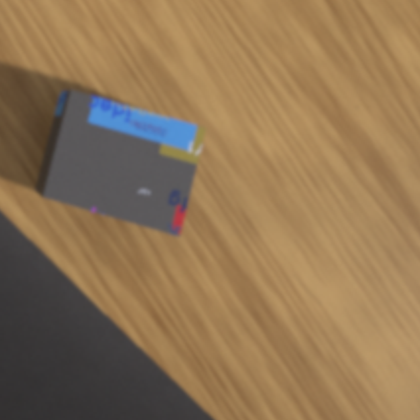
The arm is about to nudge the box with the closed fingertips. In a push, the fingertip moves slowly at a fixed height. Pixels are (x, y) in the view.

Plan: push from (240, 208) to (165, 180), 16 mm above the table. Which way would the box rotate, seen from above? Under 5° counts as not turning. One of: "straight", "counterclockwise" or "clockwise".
straight
